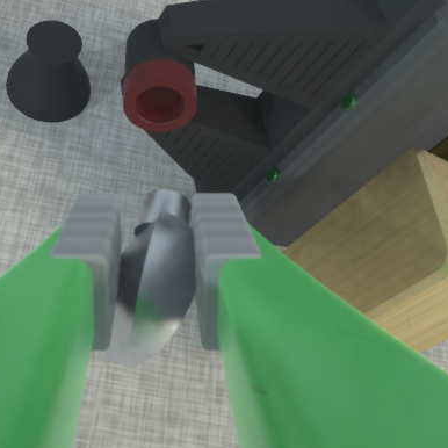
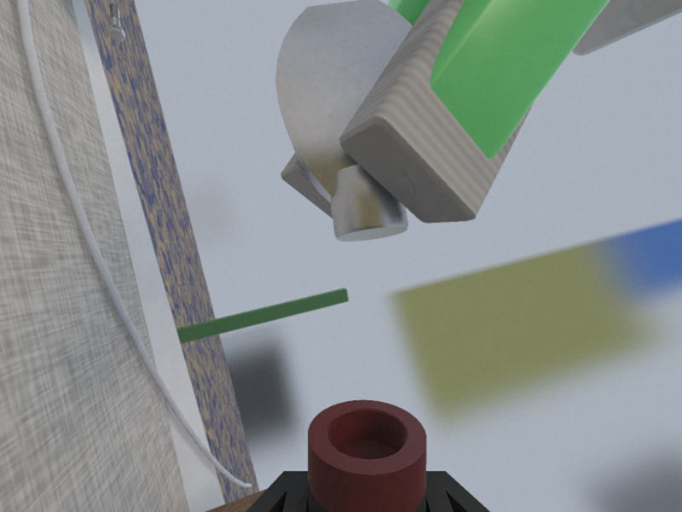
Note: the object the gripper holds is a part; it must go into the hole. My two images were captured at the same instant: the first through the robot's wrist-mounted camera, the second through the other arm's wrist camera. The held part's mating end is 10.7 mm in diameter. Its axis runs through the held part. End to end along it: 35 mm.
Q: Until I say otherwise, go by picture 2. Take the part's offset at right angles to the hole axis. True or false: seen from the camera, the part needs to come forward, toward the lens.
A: False

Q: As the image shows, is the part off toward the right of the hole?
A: Yes

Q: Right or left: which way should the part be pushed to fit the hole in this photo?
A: It should be pushed to the left.

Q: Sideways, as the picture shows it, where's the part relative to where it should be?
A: Too far right

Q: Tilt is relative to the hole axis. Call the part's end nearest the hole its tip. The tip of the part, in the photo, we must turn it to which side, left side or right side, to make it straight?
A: left

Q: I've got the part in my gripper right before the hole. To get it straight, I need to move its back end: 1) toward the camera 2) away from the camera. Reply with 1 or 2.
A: 1
